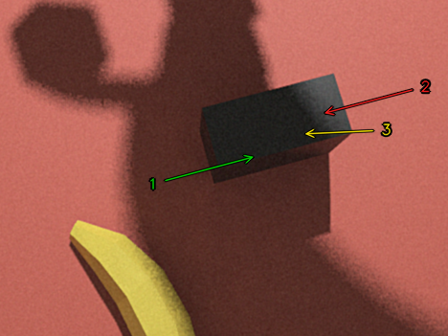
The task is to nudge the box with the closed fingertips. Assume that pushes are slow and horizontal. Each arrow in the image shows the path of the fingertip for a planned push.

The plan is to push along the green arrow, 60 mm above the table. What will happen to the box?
It slides, and turns counterclockwise by about 10° (seen from above).
